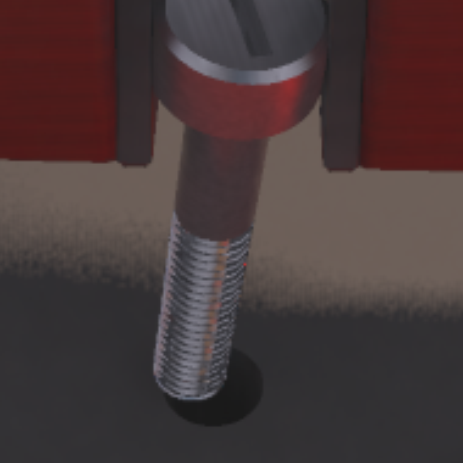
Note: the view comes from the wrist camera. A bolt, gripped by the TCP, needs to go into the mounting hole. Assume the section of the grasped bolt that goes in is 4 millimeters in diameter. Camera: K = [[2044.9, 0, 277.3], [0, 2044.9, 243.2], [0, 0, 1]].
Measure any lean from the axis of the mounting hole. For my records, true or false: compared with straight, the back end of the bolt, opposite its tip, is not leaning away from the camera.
True
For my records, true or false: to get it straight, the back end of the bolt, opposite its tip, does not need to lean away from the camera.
False
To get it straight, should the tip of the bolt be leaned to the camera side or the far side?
Lean it 2° to the camera side.
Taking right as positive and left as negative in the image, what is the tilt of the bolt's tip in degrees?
-5°
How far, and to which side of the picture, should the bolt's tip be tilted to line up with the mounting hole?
5° to the right
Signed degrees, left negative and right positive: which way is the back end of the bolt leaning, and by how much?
+5°
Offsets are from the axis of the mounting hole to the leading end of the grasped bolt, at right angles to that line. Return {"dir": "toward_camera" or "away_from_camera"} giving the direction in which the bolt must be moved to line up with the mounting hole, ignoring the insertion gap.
{"dir": "toward_camera"}
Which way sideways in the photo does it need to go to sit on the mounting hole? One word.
right
